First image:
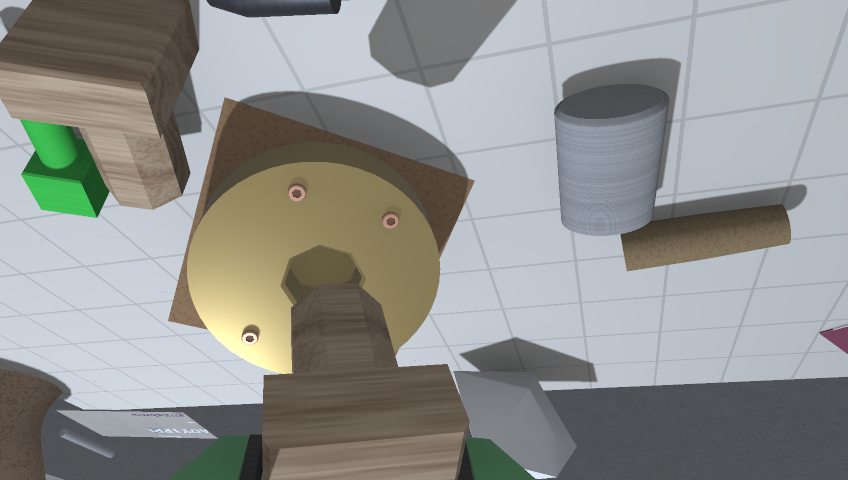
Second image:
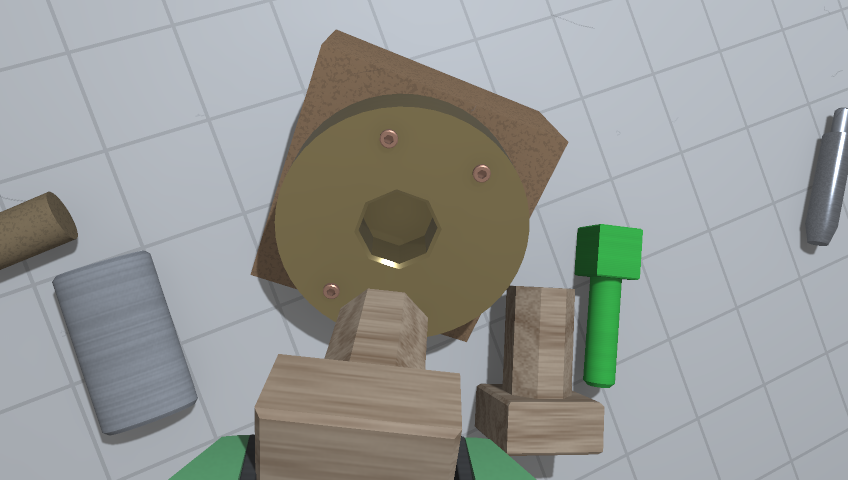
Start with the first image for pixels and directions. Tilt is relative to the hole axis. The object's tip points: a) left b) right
a

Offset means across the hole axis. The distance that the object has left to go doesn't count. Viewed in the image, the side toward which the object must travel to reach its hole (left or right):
Left

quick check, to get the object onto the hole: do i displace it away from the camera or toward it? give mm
away from the camera, 9 mm
